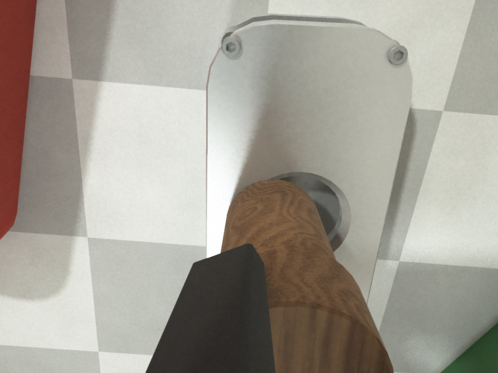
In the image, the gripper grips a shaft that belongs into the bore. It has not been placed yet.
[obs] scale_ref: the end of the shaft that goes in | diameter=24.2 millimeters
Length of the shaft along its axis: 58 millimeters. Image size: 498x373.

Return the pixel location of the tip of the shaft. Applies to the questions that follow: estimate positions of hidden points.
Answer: (272, 223)

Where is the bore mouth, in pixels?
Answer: (296, 221)

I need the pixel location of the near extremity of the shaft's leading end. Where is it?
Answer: (266, 179)

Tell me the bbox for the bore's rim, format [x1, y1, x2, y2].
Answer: [249, 179, 343, 259]

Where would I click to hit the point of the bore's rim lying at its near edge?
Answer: (291, 179)

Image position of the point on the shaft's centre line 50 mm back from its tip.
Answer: (285, 355)

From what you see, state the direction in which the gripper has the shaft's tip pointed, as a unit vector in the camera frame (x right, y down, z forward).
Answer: [0.01, -0.31, 0.95]

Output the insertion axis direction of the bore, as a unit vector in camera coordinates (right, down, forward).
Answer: [0.01, -0.44, 0.90]

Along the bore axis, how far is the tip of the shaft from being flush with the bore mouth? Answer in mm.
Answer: 1.8 mm

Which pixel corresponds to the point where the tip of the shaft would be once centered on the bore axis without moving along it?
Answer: (296, 225)

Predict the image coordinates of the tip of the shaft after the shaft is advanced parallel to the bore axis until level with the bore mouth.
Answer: (272, 220)

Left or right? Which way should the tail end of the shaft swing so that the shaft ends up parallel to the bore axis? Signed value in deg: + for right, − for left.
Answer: -1

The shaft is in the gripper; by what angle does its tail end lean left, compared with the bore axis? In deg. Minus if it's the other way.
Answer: -1

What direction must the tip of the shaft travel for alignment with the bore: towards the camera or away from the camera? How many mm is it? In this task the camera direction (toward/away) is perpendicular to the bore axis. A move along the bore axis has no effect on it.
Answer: Away, 1.3 mm

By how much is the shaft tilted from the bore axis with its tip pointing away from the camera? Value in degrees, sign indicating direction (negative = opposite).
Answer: 8
